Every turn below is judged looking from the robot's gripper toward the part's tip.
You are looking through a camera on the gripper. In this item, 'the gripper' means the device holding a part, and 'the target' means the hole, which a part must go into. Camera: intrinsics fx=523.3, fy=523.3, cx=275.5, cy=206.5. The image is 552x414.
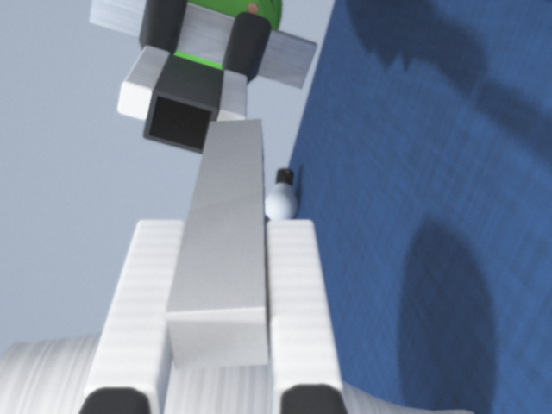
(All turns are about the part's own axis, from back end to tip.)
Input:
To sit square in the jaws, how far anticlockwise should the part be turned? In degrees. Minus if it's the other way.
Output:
-4
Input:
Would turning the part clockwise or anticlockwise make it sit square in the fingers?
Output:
Clockwise
